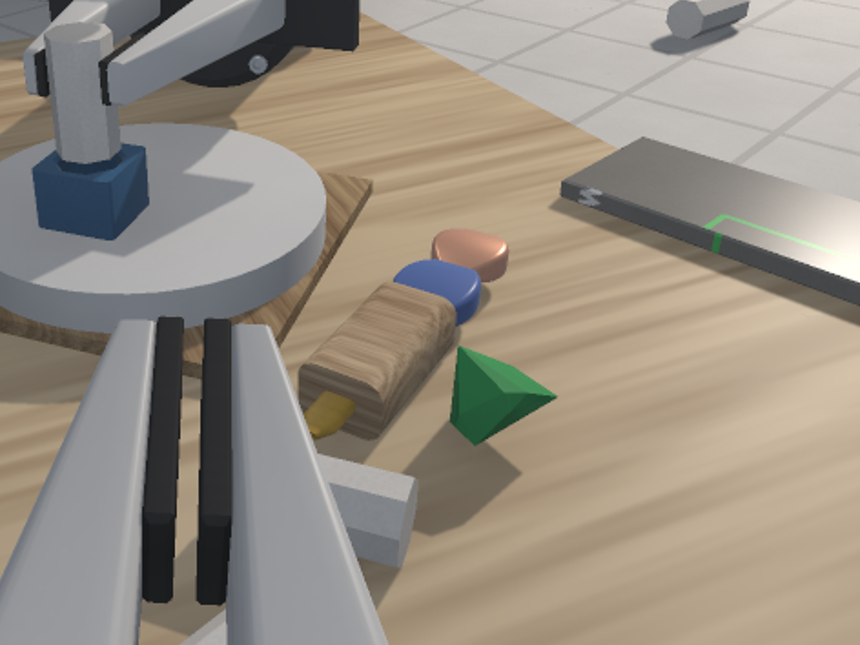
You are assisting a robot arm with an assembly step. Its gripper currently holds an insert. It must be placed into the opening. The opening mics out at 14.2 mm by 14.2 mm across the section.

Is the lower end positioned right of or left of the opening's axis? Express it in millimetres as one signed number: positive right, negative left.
0.0
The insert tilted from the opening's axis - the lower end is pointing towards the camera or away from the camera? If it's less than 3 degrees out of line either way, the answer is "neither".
neither
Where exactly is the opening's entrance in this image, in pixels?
[89, 158]
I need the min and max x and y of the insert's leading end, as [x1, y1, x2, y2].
[57, 137, 120, 163]
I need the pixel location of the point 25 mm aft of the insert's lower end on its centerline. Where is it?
[78, 45]
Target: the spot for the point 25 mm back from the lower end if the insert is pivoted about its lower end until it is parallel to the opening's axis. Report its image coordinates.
[78, 45]
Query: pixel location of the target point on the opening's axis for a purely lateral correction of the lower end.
[88, 149]
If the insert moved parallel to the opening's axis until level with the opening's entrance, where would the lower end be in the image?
[89, 158]
